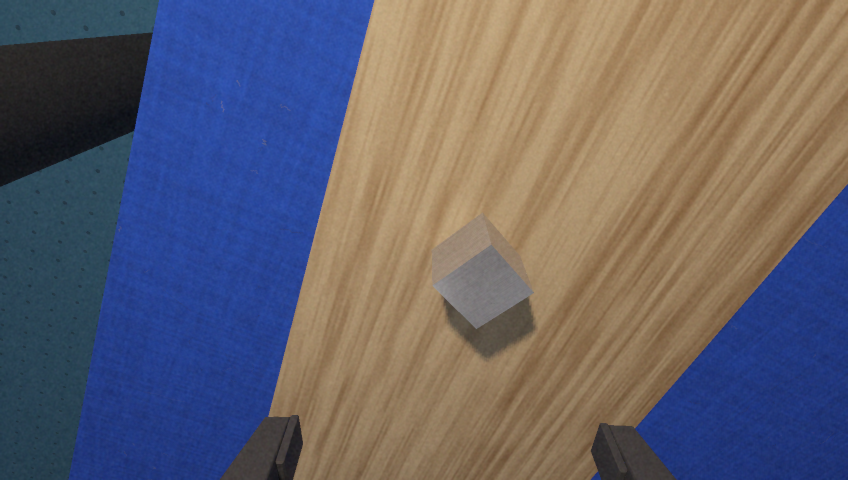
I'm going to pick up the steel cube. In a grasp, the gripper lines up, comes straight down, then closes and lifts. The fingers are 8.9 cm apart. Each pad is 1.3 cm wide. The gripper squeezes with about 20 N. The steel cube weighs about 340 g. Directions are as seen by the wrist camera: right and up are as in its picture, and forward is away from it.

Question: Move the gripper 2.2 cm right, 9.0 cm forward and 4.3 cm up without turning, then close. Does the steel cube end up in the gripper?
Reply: Yes
